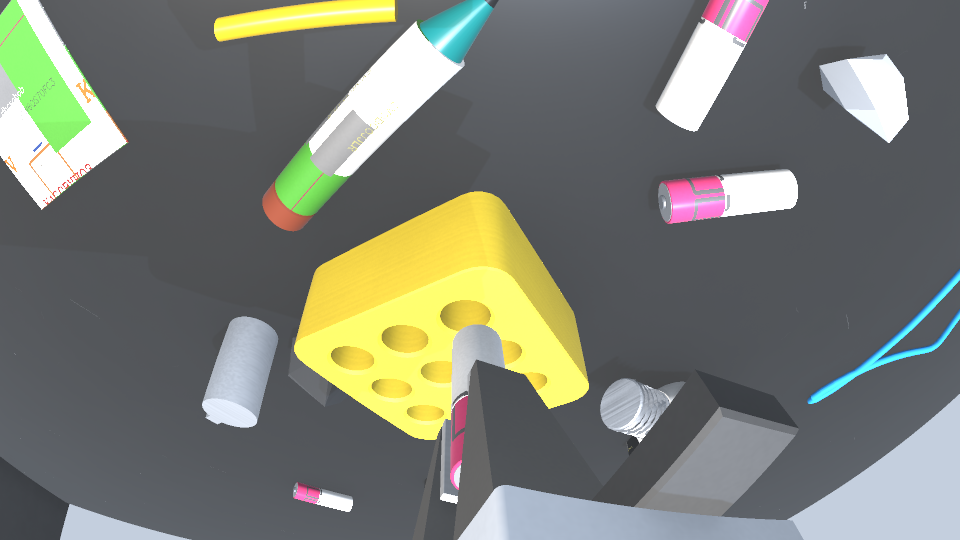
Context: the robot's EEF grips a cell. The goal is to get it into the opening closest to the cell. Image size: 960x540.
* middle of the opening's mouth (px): (465, 319)
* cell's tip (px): (476, 344)
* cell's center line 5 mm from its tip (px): (477, 354)
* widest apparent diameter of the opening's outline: 51 px
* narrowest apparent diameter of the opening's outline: 32 px
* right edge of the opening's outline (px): (491, 318)
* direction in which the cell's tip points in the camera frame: [-0.04, -0.41, 0.91]
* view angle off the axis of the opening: 50.7°
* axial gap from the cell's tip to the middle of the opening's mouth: 8.5 mm
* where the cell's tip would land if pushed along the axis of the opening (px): (476, 322)
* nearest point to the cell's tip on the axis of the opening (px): (466, 342)
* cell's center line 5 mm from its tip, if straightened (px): (477, 358)

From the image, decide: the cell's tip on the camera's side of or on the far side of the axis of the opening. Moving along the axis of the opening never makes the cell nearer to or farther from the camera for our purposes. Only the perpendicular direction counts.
far side

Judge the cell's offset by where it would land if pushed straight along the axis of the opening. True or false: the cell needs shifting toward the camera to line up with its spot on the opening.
True

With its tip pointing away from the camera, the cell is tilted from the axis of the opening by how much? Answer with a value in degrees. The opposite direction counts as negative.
20.2

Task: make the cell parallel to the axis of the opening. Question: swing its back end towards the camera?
no
